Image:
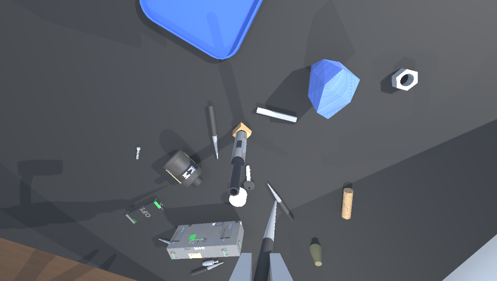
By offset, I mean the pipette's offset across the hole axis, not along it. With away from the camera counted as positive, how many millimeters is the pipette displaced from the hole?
-10.7 mm
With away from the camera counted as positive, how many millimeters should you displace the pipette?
10.7 mm
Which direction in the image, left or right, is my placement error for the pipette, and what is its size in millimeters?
Right, 42.5 mm
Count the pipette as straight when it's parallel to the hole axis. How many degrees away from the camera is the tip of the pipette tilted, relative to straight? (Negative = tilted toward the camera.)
3°
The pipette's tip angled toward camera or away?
away
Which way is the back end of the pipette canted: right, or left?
It's canted left.
